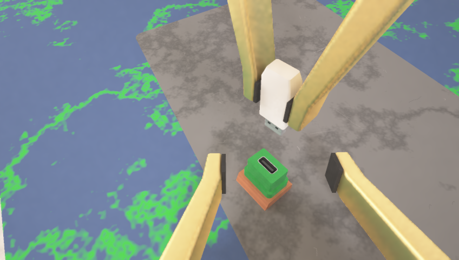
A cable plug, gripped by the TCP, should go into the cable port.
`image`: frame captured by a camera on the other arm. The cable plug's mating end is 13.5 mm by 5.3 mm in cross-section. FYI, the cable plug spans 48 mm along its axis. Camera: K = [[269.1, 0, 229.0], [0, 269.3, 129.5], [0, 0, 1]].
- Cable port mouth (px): [267, 165]
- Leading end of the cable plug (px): [274, 128]
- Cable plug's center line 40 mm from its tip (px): [281, 81]
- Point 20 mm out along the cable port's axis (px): [270, 147]
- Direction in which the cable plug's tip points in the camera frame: [0.06, 0.59, 0.81]
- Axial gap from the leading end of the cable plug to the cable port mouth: 26.8 mm
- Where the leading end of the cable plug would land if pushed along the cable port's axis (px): [270, 152]
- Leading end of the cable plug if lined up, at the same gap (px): [272, 141]
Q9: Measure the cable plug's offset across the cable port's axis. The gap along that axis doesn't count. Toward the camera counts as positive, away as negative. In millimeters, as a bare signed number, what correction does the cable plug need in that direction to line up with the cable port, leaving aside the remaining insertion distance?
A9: 10.8
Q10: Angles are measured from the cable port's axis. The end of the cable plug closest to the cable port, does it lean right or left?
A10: It leans right.
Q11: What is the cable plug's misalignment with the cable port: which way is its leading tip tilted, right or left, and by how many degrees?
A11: Right, 1.7 degrees
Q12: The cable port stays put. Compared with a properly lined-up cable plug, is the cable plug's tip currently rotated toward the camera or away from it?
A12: The tip is rotated 4.1° away from the camera.
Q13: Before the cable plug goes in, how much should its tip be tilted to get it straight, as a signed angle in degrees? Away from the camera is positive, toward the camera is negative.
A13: -4.1°
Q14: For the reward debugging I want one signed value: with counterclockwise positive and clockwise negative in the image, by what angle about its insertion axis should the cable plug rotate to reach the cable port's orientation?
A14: -5.6°
